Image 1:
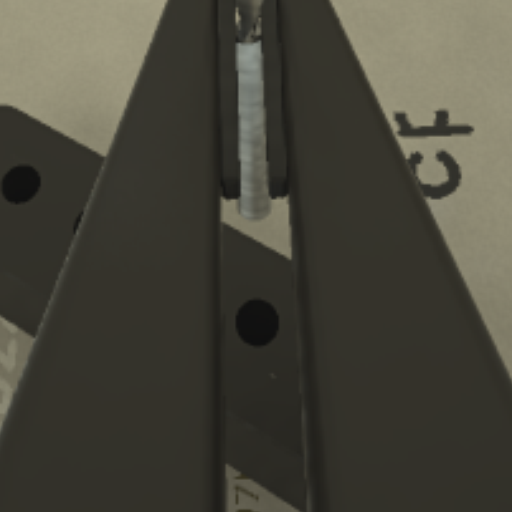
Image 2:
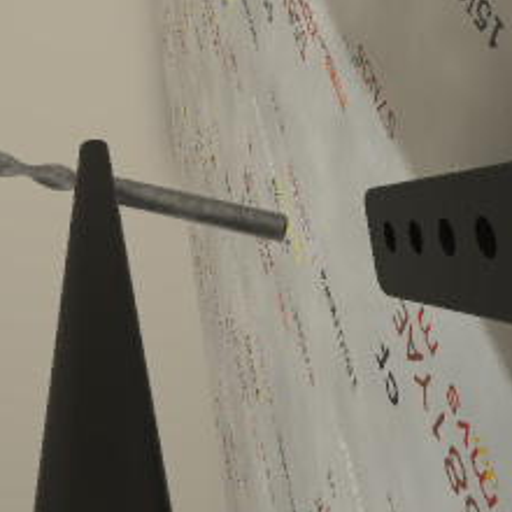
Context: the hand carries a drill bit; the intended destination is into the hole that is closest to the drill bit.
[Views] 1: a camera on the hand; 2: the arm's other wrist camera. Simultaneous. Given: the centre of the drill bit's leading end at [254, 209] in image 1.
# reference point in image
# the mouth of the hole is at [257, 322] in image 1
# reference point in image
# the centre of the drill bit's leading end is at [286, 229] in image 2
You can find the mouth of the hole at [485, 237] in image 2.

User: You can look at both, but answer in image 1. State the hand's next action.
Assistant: Swing the drill bit's tail end 18 deg towards the camera, pivoting on its leading end. Shift the drill bit 2.6 mm towards the camera. Then push it straight in.
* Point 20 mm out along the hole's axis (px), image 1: [254, 260]
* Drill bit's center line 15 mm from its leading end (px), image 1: [250, 111]
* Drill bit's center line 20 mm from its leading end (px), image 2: [154, 199]
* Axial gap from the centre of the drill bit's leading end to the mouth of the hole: 28.1 mm
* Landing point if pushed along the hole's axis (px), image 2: [478, 220]
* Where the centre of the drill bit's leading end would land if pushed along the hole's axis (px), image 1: [258, 301]
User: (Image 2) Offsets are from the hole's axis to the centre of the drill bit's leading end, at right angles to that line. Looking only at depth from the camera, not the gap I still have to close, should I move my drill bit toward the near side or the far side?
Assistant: Toward the near side.
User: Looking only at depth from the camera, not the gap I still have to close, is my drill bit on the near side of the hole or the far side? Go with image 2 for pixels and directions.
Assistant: It's on the far side.
